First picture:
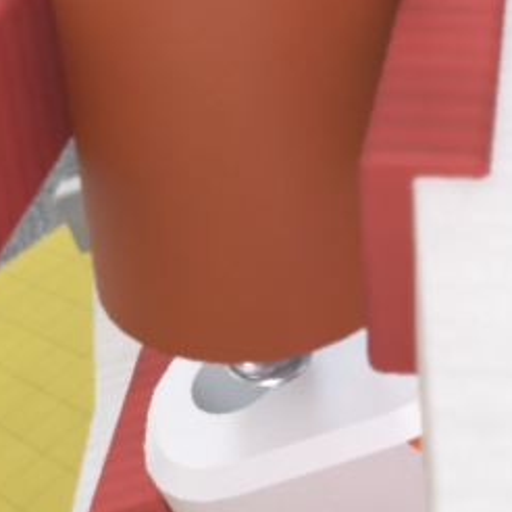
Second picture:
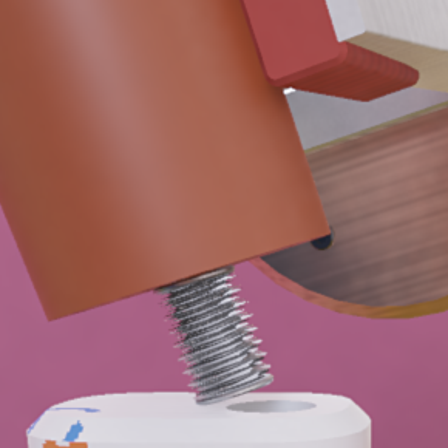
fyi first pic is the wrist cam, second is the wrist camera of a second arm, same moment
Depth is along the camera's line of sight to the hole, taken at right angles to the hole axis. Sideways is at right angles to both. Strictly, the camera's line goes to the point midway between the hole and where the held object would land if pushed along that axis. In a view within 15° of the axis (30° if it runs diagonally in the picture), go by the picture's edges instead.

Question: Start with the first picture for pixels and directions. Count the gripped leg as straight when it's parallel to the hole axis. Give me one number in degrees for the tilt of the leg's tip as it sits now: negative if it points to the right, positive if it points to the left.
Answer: +16.8°
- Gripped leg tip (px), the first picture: [268, 358]
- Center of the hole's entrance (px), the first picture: [236, 375]
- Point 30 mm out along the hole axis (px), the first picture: [91, 112]
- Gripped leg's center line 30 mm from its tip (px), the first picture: [242, 58]
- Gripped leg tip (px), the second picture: [235, 392]
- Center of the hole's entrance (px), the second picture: [271, 406]
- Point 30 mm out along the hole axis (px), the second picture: [257, 62]
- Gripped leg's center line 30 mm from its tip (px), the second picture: [113, 61]
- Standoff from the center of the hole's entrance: 1 mm
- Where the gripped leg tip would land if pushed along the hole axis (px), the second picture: [236, 405]
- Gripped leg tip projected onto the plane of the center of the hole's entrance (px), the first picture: [273, 367]
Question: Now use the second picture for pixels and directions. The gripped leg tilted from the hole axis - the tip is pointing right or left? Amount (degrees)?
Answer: Right, 17.1 degrees
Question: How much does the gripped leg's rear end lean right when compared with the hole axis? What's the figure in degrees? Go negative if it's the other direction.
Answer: -17.1
